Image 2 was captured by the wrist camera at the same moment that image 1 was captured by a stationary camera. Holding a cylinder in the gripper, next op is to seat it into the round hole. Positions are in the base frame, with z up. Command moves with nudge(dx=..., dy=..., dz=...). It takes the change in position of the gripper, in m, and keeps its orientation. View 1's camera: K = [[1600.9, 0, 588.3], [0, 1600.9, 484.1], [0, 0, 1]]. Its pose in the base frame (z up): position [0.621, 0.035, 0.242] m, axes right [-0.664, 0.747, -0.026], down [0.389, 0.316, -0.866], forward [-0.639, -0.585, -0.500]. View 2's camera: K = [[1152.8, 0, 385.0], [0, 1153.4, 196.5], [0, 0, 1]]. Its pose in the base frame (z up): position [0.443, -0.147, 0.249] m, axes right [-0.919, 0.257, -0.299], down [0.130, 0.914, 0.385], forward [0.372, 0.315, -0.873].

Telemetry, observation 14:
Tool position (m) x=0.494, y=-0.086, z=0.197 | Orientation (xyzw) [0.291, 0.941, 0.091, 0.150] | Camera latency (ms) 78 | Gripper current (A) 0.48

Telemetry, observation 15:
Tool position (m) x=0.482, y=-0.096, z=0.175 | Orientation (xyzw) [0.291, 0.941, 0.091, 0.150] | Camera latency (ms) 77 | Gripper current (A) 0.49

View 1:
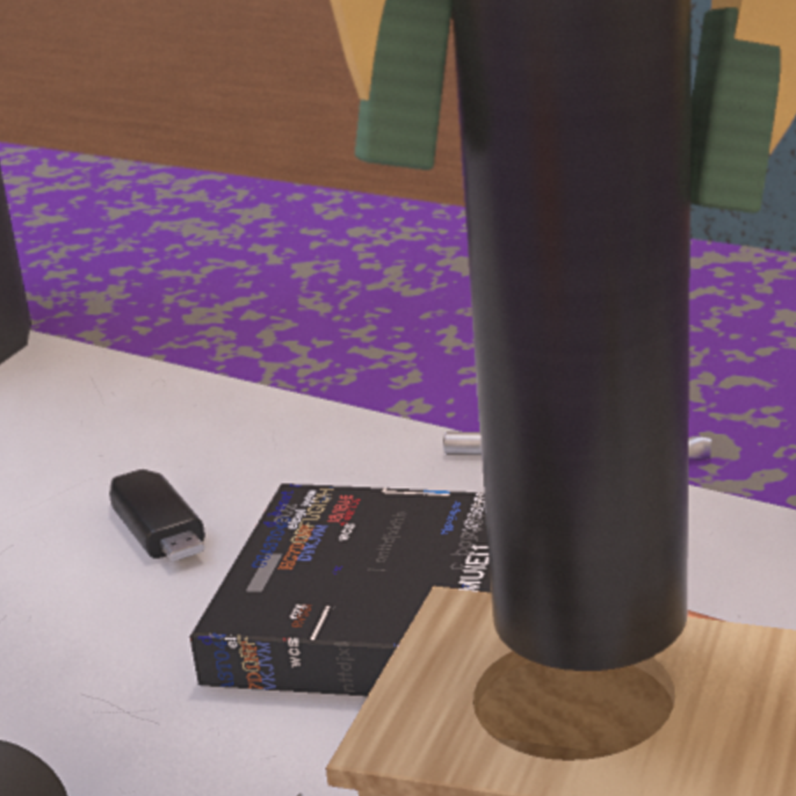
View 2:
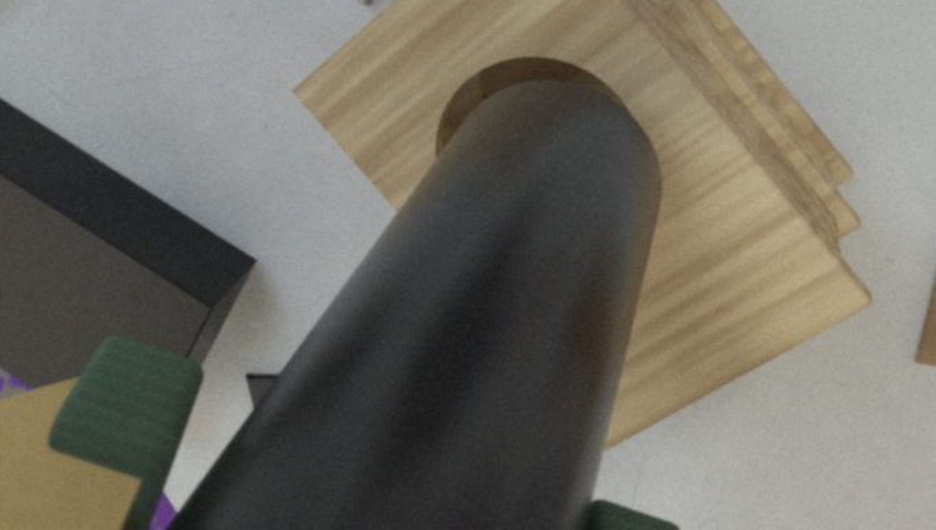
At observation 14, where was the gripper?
x=0.494, y=-0.086, z=0.197

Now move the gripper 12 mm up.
nudge(dx=0.000, dy=0.000, dz=0.012)
